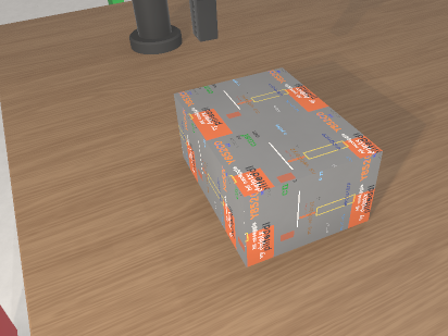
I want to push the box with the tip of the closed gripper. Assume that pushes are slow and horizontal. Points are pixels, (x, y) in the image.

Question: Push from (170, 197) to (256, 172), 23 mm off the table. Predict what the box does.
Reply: It slides along with almost no turn.
